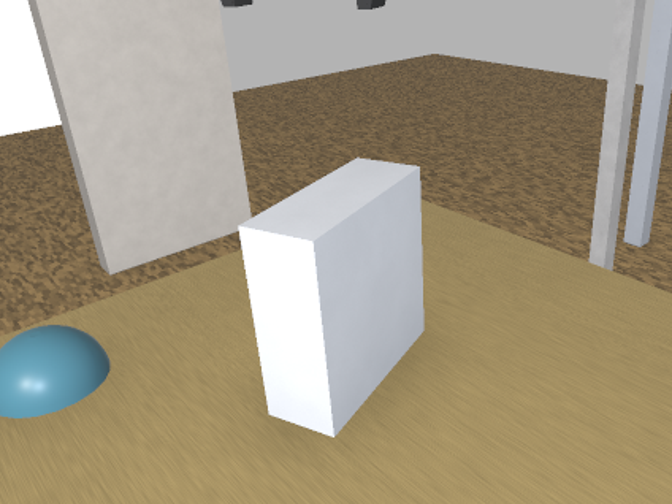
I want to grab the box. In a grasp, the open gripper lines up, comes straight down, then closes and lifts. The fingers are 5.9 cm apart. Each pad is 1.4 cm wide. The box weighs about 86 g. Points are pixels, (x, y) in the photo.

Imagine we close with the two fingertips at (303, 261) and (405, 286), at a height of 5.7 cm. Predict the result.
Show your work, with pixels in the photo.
Way in: clear.
The fingers overlap it by 4.2 cm from their tips.
Width at the pads: 3.7 cm
Once gripped, the pads press on it head-on.
Weight: about 86 g
Center of mass: (346, 286), 0.2 cm horizontally from the middle of where it's gripped
The pads can hold that.
Answer: It's held firmly, and lifts cleanly.
